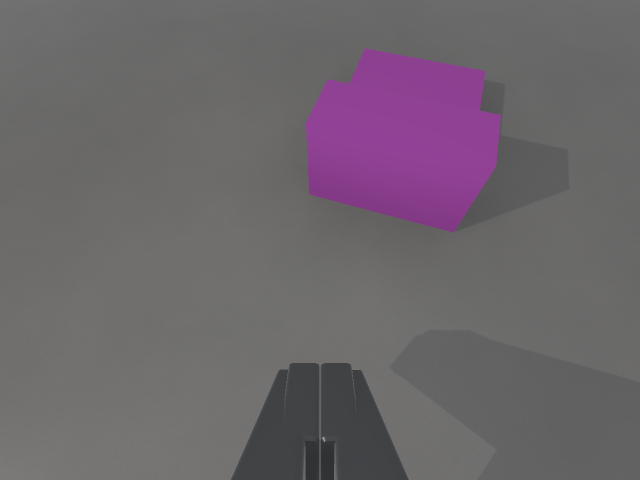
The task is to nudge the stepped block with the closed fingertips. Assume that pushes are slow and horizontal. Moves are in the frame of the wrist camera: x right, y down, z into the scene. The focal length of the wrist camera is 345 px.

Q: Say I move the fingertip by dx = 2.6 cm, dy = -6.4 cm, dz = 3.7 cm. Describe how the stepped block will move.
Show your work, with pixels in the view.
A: The push goes from (320, 384) to (397, 147).
In the view, it goes mostly up.
The center of mass is at (401, 134). Projected to the push's height, it's at (408, 106).
The push's line passes through the center of mass.
Pushing up, through the center of mass, slides it with almost no turn.
Answer: It slides along with almost no turn.
